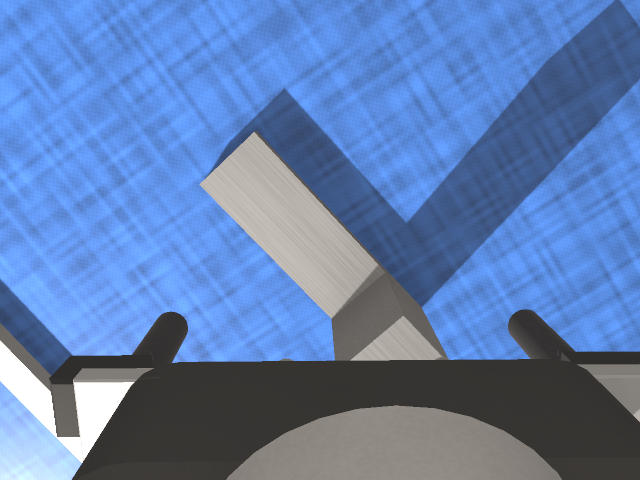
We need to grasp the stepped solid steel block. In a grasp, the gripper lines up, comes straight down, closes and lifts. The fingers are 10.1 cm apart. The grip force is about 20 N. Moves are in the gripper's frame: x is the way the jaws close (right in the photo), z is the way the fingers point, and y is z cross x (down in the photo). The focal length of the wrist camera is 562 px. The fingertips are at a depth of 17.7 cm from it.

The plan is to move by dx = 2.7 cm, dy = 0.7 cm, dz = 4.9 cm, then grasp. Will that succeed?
No.

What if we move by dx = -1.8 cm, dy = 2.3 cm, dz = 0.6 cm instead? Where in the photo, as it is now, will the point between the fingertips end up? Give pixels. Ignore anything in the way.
(292, 384)
